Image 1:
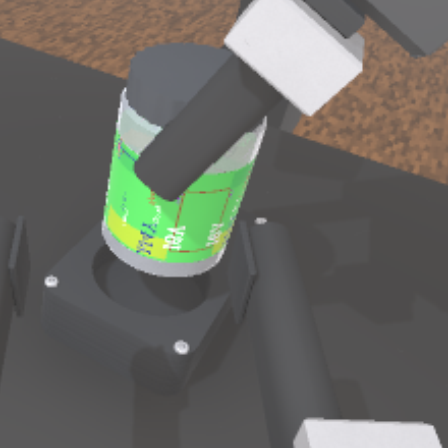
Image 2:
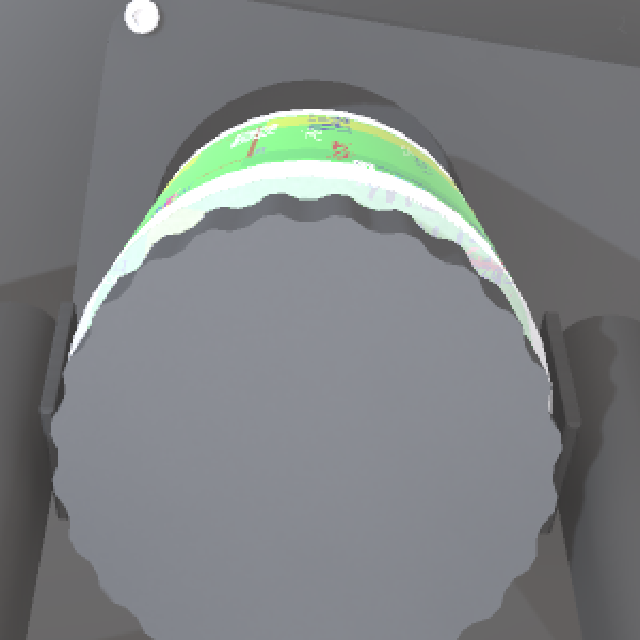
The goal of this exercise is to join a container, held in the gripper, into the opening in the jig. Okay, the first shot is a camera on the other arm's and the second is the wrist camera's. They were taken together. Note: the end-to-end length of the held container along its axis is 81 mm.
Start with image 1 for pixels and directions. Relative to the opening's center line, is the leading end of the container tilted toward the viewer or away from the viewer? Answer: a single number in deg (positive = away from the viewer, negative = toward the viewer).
1.9

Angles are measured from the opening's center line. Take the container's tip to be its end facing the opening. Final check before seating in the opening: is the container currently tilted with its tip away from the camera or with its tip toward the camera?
It is tilted with its tip 1.9° away from the camera.

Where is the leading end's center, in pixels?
[162, 236]

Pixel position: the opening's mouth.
[151, 271]

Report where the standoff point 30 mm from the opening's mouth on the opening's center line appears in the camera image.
[163, 223]

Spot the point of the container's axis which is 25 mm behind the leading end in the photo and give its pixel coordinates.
[172, 193]

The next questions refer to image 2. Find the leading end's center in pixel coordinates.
[309, 279]

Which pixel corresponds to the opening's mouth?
[308, 242]

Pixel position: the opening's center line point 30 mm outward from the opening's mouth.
[312, 282]

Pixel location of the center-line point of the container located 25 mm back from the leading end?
[307, 320]

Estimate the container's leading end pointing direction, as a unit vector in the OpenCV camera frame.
[0.09, -0.31, 0.95]

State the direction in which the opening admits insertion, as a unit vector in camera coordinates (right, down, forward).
[0.06, -0.30, 0.95]

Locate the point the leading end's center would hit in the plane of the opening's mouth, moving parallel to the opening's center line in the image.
[306, 249]

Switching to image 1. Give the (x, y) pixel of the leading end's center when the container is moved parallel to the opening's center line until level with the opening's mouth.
[153, 273]
